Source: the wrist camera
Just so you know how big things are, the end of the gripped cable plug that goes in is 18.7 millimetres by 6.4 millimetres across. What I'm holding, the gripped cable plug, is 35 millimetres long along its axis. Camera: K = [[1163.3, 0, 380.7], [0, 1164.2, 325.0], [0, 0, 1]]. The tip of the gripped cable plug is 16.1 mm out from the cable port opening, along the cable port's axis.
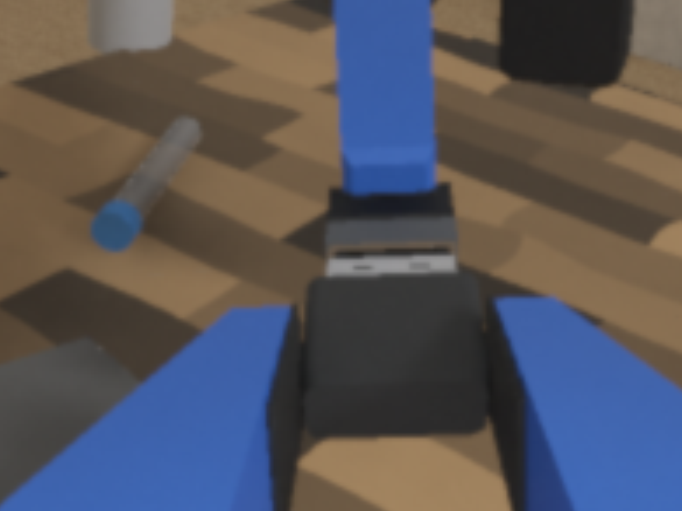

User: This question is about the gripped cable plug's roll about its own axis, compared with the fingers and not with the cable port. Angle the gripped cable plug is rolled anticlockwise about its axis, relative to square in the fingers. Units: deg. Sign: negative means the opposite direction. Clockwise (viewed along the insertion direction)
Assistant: 0

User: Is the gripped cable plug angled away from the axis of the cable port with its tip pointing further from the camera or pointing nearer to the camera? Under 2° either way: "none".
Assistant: none

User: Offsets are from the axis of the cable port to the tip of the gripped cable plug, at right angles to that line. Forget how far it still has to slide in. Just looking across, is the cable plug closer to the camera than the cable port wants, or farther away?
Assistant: closer

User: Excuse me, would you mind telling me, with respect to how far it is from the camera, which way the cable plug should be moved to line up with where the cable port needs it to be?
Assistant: Farther from the camera

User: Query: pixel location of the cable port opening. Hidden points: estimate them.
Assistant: (392, 266)

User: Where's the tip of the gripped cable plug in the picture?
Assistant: (391, 275)

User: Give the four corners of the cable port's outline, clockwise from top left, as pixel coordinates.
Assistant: (334, 251), (450, 246), (450, 282), (336, 286)

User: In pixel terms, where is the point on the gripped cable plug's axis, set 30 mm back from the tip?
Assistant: (395, 388)

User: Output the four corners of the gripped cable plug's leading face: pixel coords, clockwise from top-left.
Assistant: (327, 258), (453, 254), (453, 291), (330, 295)

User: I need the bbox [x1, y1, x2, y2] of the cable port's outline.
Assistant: [334, 246, 450, 286]

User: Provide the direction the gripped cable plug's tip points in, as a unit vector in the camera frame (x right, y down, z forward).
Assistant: [-0.01, -0.52, 0.85]

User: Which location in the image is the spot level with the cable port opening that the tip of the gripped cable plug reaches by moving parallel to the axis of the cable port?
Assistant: (389, 227)

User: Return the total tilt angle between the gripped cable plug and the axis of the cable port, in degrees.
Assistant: 0°
